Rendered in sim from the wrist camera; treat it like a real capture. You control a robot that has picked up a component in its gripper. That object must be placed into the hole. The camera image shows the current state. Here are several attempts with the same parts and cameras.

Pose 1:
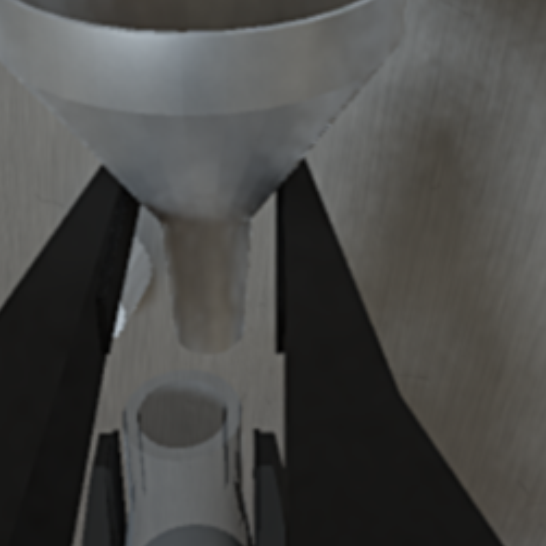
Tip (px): (209, 329)

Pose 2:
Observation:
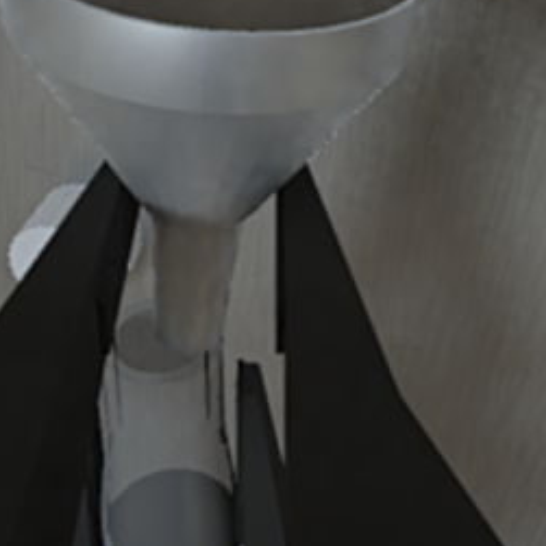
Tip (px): (188, 329)

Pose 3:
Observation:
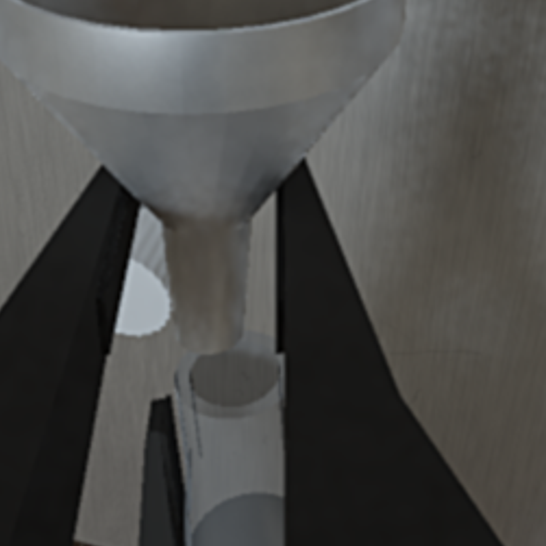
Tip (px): (209, 329)

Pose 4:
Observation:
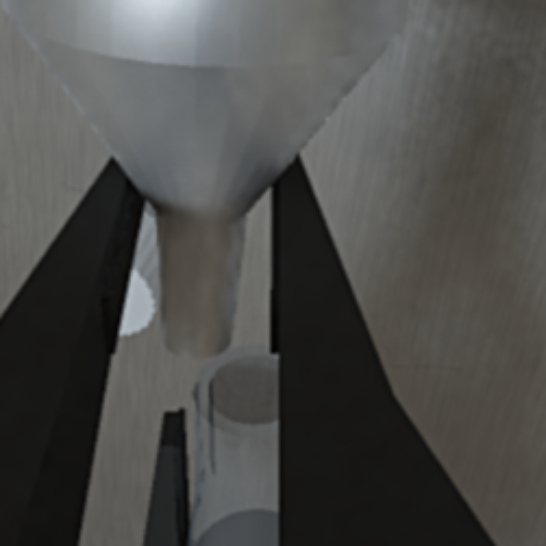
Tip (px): (197, 337)

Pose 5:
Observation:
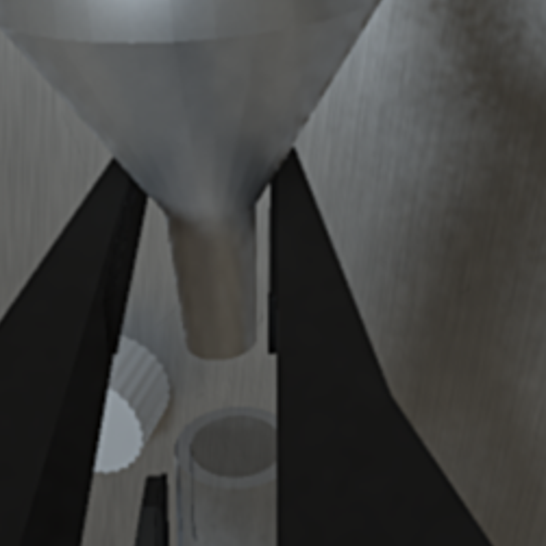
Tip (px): (221, 340)

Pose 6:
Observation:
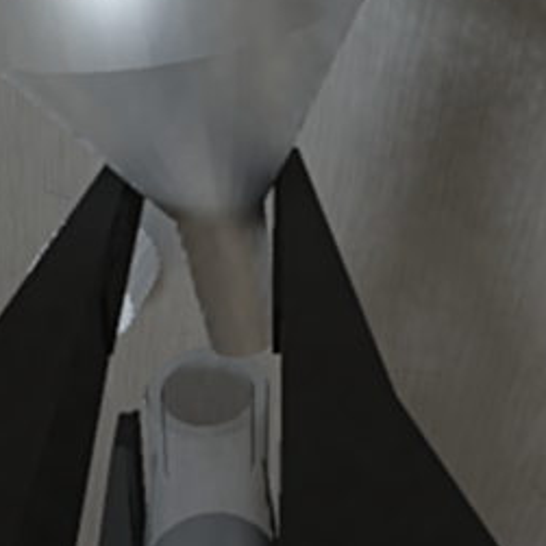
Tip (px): (244, 335)

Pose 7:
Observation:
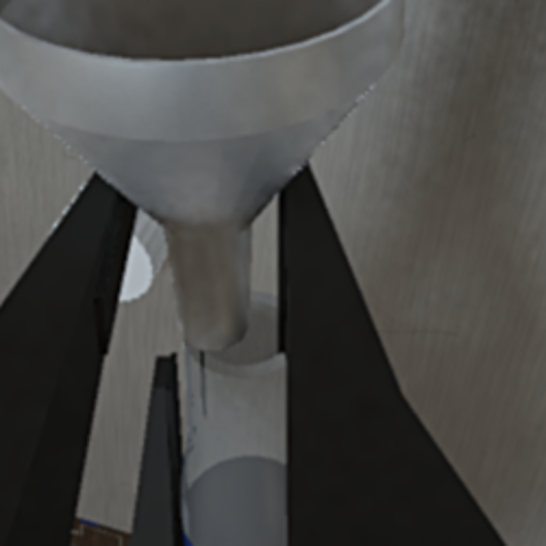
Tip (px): (214, 325)

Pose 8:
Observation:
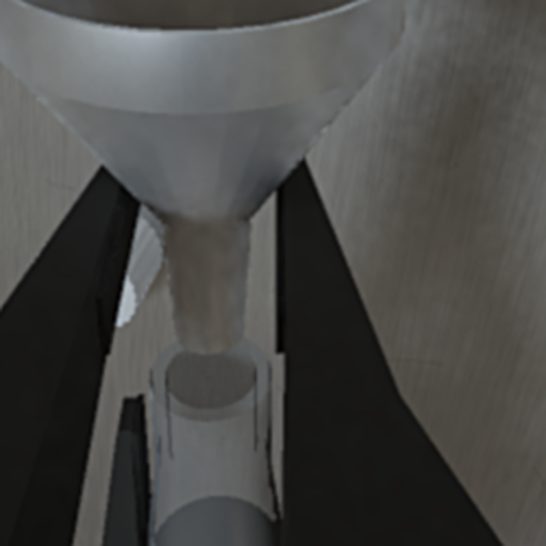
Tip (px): (209, 329)
